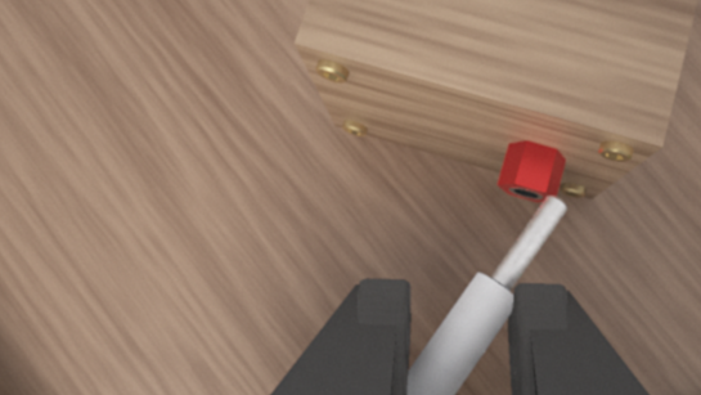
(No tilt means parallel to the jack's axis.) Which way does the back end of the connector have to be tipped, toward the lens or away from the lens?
Away from the lens
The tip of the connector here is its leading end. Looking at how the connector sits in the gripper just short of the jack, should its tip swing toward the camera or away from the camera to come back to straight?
Its tip should swing 3° toward the camera.
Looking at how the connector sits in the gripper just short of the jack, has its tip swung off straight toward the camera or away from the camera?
Its tip has swung 3° away from the camera.
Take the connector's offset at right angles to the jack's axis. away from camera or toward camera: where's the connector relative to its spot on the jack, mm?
toward camera, 7.0 mm
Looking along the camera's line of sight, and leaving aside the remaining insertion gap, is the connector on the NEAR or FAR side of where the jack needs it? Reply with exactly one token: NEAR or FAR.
NEAR
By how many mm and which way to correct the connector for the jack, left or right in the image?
5.8 mm left
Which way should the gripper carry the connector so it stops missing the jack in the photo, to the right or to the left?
It should carry it to the left.
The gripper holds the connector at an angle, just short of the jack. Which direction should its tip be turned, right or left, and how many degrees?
Left, 19 degrees
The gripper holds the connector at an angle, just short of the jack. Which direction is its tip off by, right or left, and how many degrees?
Right, 19 degrees
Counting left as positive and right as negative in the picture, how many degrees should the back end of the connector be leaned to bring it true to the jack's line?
-19°
